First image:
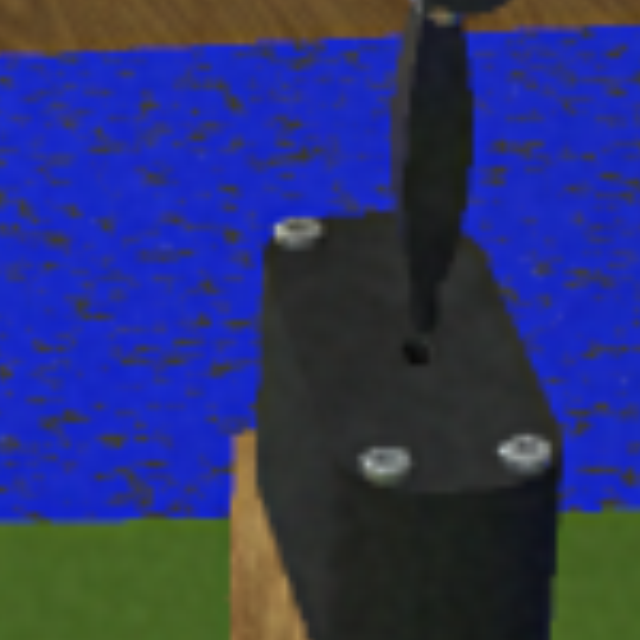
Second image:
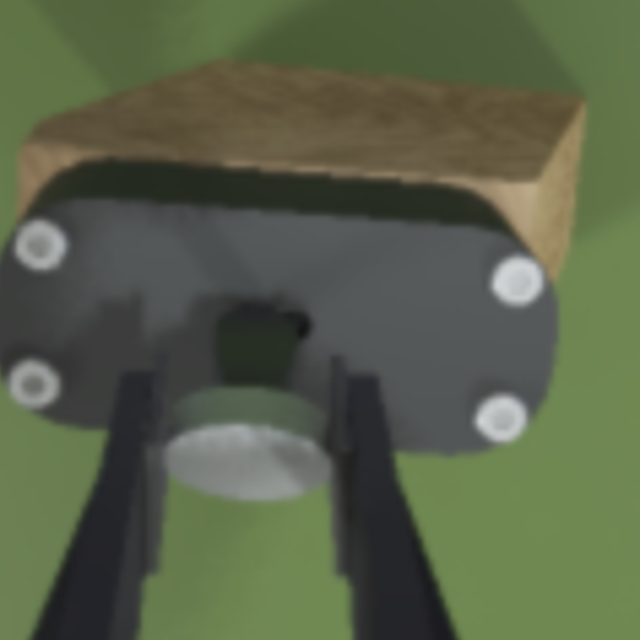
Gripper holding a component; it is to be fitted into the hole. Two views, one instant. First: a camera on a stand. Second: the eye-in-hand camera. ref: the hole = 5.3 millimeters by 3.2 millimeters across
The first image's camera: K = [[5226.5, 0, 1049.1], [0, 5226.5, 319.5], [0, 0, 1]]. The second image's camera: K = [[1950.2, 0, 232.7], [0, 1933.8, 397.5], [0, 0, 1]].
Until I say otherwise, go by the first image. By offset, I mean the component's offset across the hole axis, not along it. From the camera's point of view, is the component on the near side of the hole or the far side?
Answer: The far side.
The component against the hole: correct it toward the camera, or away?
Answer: toward the camera
